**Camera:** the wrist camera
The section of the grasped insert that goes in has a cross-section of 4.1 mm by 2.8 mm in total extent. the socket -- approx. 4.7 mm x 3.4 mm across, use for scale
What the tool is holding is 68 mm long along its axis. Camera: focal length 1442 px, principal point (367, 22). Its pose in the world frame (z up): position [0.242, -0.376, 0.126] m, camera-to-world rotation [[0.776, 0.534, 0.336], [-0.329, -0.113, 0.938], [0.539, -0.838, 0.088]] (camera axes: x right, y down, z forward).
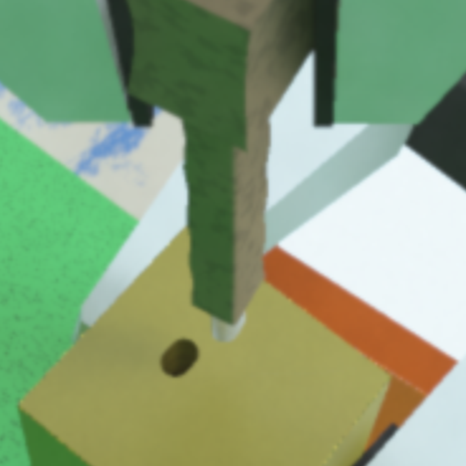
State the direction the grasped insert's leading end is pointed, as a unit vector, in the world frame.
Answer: [0.51, 0.75, -0.42]
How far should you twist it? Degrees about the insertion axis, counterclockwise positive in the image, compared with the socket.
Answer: -9
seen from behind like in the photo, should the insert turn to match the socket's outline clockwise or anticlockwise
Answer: clockwise
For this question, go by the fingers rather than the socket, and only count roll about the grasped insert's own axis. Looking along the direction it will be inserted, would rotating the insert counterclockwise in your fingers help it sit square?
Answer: Yes
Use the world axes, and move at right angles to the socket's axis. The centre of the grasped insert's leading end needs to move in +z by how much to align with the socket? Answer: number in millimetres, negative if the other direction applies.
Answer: -1.7
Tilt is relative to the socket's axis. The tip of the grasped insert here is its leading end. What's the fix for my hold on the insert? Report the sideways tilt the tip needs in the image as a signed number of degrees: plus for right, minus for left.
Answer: -2°
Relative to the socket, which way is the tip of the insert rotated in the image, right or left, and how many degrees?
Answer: Right, 2 degrees
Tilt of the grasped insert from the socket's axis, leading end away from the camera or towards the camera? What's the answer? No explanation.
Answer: Away
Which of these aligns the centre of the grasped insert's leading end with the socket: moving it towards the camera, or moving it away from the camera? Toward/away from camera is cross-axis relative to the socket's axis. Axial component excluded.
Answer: Away
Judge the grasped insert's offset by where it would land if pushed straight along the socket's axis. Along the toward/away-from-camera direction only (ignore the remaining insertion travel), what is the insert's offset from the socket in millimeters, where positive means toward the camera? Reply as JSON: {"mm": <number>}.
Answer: {"mm": 0.9}
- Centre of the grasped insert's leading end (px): (227, 324)
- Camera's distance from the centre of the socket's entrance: 16.3 cm
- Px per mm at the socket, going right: 9.2
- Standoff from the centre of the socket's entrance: 12.1 mm
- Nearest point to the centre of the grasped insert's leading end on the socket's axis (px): (181, 314)
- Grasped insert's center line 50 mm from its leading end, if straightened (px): (255, 63)
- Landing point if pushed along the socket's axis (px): (223, 367)
